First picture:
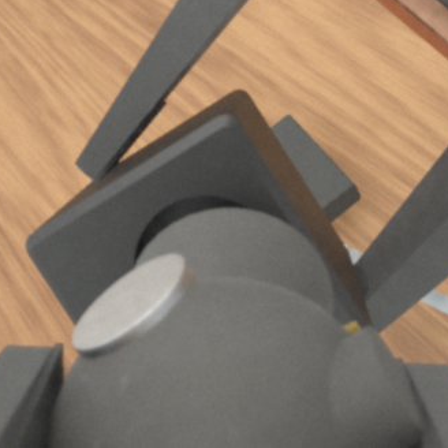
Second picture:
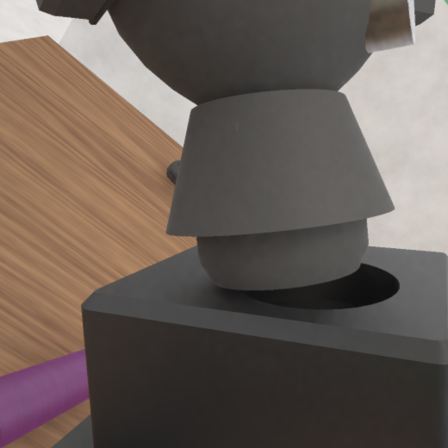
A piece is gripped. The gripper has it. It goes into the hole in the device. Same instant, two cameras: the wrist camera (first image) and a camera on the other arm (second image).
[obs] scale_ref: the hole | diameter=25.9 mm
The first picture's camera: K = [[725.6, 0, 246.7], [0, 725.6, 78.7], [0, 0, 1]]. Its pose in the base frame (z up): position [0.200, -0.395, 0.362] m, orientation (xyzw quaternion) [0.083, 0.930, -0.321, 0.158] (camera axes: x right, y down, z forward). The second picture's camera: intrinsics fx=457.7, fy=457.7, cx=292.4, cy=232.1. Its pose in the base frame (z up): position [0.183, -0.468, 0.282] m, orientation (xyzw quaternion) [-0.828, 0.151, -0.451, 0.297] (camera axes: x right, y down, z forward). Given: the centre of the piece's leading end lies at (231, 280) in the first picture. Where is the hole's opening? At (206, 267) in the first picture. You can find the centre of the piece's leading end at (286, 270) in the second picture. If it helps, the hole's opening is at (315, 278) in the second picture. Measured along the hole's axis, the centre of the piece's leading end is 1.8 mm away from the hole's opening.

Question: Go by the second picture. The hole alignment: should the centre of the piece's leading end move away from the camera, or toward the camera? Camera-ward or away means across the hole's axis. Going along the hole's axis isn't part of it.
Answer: Away

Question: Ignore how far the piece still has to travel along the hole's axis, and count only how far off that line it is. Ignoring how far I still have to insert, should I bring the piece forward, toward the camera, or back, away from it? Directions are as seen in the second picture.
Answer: I should bring it back.

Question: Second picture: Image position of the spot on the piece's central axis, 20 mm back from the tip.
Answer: (272, 138)

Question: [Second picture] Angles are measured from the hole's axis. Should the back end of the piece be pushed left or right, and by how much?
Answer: Right, 7°

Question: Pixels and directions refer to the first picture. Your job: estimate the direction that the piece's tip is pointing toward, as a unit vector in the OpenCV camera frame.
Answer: [0.00, -0.22, 0.98]

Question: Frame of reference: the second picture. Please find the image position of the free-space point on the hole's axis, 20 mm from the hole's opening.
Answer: (318, 149)

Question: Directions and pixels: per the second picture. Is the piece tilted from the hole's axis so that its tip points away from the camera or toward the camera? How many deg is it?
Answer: 5 deg toward

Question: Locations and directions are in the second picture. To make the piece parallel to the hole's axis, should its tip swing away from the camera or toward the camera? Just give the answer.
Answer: Away

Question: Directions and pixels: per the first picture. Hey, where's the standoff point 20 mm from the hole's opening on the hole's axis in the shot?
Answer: (193, 312)

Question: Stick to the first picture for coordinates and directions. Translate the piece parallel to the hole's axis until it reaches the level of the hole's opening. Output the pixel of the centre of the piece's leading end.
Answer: (232, 276)

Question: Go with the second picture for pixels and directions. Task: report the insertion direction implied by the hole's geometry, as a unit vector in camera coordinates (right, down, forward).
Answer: [-0.01, 0.98, 0.21]

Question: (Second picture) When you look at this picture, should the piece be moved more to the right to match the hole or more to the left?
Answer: right

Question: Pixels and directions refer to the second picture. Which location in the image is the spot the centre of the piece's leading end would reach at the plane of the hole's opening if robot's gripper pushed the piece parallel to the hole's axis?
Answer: (286, 281)

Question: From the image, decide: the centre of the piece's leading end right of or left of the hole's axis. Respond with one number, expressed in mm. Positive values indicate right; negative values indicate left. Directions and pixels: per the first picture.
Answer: 4.9

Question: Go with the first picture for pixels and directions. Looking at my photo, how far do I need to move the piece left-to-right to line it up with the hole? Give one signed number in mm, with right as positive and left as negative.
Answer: -4.9 mm
